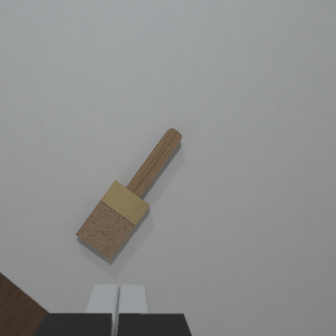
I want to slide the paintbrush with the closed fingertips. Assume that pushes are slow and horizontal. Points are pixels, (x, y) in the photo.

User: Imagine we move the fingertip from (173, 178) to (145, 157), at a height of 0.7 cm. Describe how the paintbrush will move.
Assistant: It slides, and turns counterclockwise by about 25° (seen from above).

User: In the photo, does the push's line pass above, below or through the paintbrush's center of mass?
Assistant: Above it

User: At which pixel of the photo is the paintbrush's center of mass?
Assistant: (128, 198)

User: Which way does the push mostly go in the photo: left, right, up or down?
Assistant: left
